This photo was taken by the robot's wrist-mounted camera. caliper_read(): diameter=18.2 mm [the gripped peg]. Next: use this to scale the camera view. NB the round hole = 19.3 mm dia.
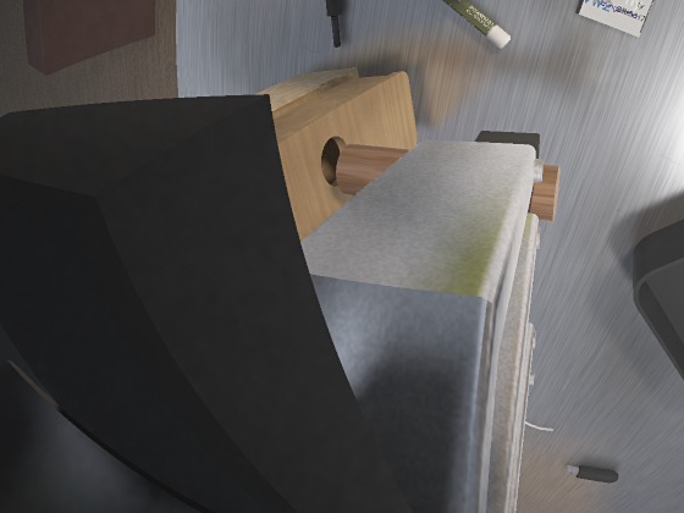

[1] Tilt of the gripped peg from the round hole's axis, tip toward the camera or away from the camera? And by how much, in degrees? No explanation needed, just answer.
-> 4.0° toward

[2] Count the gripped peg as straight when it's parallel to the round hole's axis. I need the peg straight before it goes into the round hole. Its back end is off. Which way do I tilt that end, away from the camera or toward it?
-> Toward the camera.

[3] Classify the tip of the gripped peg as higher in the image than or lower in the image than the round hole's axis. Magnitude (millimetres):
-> 3 mm lower

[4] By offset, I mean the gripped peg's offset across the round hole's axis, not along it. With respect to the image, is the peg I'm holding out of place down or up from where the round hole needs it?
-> down

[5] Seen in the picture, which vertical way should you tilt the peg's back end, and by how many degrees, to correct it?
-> Up, 4.9°

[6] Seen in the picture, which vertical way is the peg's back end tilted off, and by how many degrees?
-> Down, 4.9°

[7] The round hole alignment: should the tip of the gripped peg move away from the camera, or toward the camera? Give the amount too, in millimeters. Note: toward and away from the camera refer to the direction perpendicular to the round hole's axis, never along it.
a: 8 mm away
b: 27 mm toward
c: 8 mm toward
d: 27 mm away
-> a

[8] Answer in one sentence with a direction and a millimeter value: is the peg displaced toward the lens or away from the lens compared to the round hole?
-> It is displaced 8 mm toward the lens.

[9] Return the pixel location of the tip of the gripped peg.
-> (349, 169)

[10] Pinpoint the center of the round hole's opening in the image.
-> (336, 161)

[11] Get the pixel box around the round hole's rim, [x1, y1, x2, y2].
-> [321, 136, 349, 186]

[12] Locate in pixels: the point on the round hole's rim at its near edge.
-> (321, 160)

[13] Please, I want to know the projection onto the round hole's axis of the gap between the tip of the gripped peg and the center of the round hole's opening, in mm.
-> 12

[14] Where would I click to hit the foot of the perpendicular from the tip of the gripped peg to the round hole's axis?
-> (361, 161)

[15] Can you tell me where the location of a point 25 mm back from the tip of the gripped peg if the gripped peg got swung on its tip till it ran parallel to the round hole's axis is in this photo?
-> (410, 170)

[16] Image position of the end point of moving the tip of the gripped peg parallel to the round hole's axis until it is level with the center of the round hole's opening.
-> (323, 168)

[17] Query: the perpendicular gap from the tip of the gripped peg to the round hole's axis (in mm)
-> 8

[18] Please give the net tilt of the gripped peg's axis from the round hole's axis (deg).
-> 6.4
